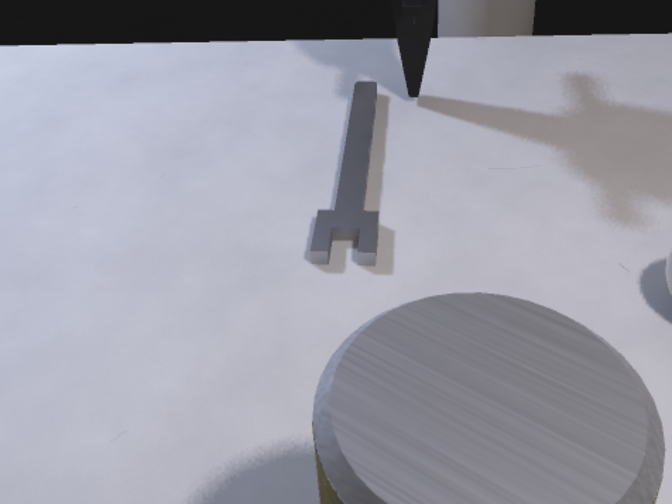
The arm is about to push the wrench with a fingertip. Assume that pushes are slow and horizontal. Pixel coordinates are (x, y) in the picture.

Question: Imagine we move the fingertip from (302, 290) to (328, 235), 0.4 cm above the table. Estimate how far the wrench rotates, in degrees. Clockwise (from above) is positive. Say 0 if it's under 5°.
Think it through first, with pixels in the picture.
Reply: In the picture, it goes mostly up.
The center of mass is at (355, 167).
The push's line passes through the center of mass.
Pushing up, through the center of mass, slides it with almost no turn.
Answer: 0
